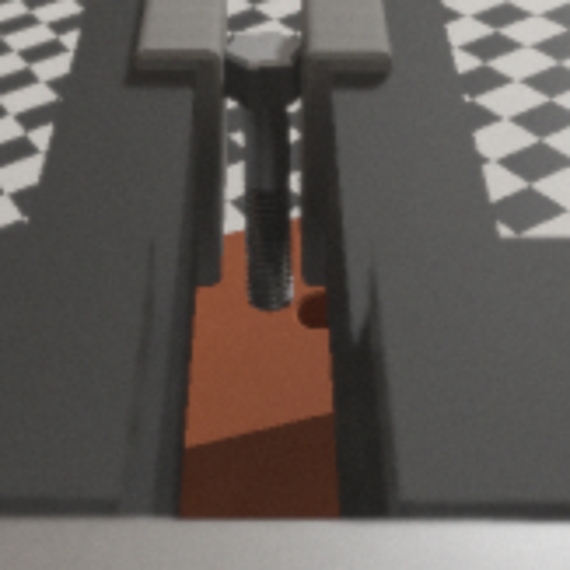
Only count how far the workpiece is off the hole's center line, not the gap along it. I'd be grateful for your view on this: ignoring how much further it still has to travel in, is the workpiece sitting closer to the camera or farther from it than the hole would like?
closer
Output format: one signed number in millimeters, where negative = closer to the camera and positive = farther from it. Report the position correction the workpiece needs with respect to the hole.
11.0
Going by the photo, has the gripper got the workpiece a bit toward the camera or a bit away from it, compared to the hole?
A bit toward the camera, 11.0 mm.
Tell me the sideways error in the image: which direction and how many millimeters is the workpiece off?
Left, 4.6 mm
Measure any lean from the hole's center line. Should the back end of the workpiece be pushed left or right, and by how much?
Left, 8.0°
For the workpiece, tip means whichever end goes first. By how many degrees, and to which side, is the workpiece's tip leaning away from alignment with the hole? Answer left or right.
8.0 degrees, left
